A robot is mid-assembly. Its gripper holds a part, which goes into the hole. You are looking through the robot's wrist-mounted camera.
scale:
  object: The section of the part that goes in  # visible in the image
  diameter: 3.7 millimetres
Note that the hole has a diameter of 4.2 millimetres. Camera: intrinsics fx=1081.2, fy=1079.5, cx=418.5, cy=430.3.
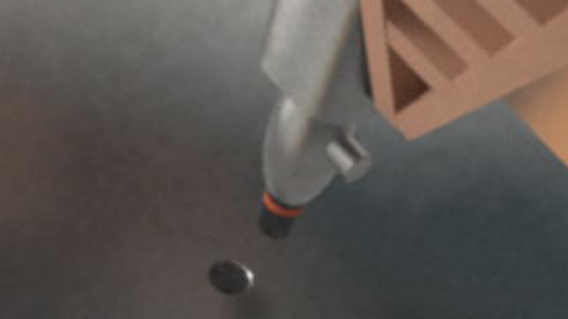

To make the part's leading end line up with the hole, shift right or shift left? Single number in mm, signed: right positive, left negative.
-2.5

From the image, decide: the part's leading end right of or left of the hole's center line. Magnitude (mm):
right, 2.5 mm

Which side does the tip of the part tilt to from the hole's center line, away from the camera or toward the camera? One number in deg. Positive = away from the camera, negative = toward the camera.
-2

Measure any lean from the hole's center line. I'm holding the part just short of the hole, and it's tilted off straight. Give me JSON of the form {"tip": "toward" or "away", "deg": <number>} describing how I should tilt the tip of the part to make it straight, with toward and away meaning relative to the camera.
{"tip": "away", "deg": 2}

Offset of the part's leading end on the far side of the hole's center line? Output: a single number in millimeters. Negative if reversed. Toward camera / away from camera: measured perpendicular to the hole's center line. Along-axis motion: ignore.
2.7

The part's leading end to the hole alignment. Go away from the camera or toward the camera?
toward

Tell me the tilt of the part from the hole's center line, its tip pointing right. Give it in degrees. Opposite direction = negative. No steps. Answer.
-1
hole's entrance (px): [229, 277]
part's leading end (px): [274, 225]
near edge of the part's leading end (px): [270, 238]
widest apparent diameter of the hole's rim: 44 px
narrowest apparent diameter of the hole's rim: 32 px
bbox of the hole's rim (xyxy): [207, 260, 250, 294]
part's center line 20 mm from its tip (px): [340, 53]
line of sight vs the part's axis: 48°
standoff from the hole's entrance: 5.9 mm
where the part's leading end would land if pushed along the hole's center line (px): [260, 266]
